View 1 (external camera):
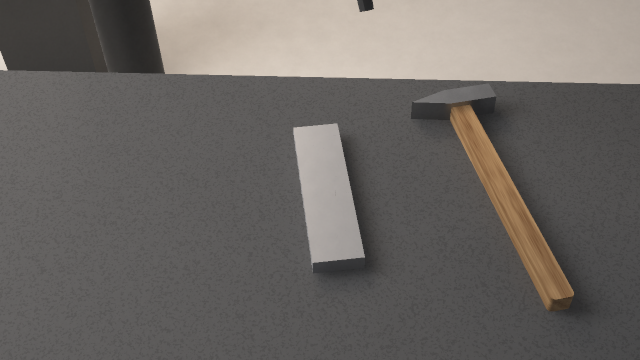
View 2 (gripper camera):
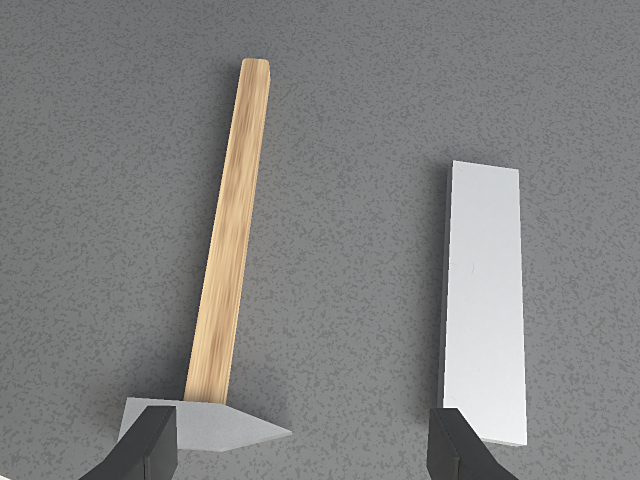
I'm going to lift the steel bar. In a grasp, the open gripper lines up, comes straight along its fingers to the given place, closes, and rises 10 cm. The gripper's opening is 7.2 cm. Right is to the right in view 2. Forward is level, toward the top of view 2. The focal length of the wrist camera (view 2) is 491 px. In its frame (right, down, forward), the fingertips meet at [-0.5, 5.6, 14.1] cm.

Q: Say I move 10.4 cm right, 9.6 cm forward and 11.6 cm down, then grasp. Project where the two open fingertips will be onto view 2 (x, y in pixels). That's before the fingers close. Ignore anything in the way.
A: [420, 274] and [540, 276]

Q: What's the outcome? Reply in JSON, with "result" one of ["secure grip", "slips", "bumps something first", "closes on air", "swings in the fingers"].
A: {"result": "secure grip"}

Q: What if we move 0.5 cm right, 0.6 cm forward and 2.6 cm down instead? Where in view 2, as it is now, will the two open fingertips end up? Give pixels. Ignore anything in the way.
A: [212, 422] and [423, 424]

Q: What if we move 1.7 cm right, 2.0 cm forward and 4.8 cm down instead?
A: [256, 389] and [438, 391]

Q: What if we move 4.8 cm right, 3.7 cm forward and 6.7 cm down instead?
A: [331, 356] and [491, 358]

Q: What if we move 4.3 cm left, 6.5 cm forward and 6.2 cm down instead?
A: [131, 292] and [290, 294]

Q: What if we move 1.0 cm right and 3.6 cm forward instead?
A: [223, 312] and [448, 316]
